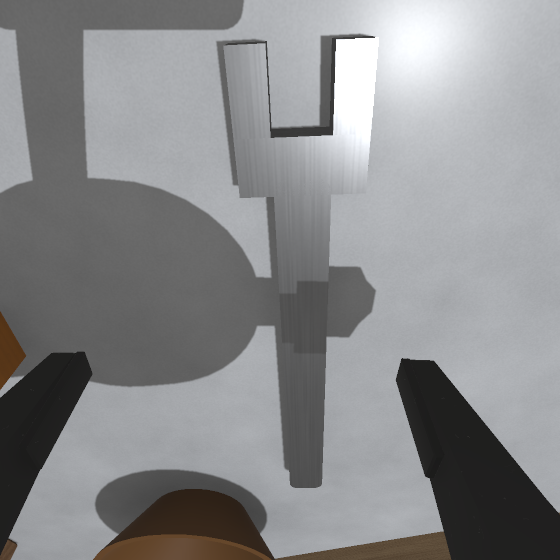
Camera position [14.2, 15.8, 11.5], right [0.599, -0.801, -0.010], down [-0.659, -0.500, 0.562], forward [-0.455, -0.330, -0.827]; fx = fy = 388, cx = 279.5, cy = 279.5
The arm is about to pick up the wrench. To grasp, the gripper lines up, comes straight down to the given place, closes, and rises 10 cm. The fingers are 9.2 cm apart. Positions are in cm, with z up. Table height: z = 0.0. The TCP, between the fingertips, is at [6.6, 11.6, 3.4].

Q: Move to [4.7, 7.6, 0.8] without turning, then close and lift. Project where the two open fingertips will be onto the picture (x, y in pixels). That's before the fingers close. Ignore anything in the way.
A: [191, 383] and [415, 388]

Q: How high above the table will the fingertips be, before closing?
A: 0.8 cm

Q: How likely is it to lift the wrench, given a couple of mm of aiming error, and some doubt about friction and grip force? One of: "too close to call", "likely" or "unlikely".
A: too close to call
